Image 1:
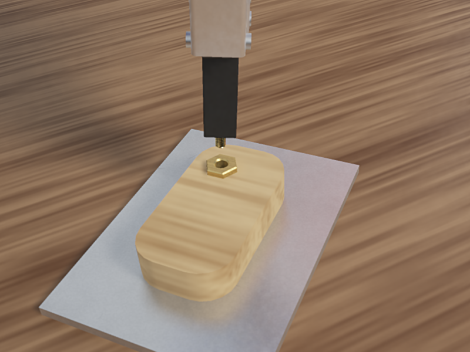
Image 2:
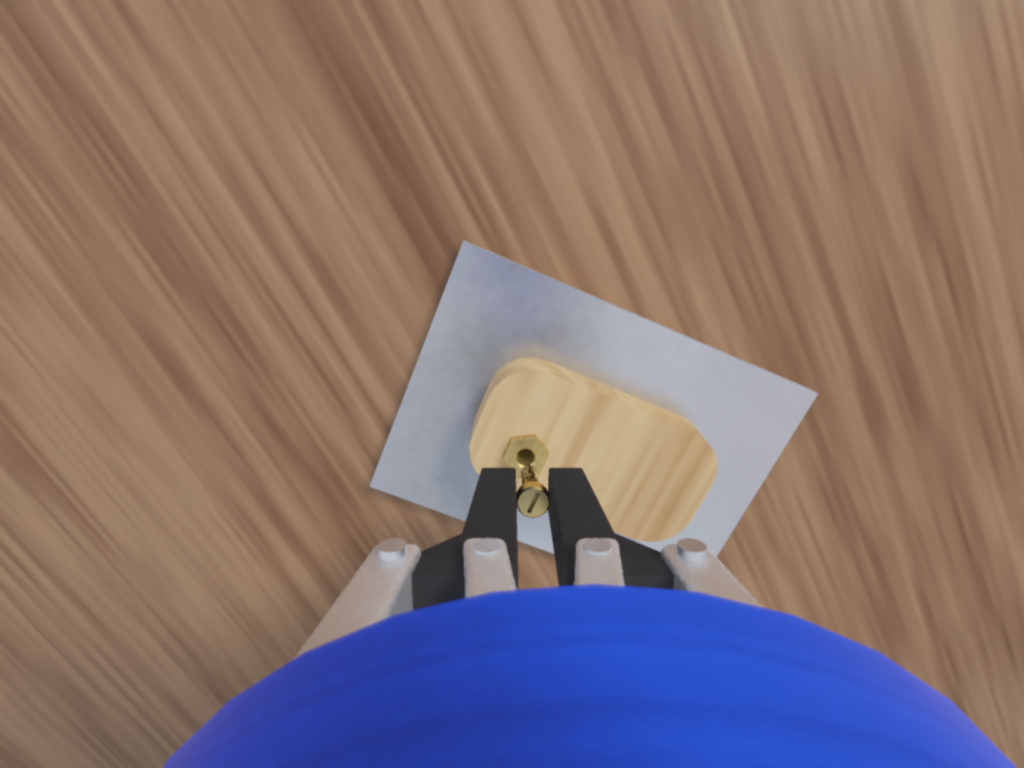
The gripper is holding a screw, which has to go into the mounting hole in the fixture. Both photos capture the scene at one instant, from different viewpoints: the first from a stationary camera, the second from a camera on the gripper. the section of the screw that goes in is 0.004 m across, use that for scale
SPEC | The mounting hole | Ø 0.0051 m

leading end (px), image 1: [220, 145]
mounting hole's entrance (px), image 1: [221, 163]
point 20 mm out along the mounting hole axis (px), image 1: [217, 119]
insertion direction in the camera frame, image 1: [0.05, 0.77, 0.63]
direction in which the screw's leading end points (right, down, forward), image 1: [-0.02, 0.76, 0.65]
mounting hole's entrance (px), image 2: [525, 458]
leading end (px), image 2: [528, 471]
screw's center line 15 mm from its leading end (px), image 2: [532, 496]
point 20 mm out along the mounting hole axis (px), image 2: [527, 493]
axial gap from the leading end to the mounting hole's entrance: 9.0 mm
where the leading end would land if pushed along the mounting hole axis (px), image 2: [527, 456]
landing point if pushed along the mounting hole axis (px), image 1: [222, 164]

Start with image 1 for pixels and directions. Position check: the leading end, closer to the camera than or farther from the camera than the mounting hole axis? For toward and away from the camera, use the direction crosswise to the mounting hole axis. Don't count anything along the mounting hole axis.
closer

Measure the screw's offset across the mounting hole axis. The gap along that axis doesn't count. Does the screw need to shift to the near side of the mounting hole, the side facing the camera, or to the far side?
far

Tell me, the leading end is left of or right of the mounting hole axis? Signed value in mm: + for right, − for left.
0.3

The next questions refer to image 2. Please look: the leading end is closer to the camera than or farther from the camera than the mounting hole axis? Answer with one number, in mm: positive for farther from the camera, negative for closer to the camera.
-0.3
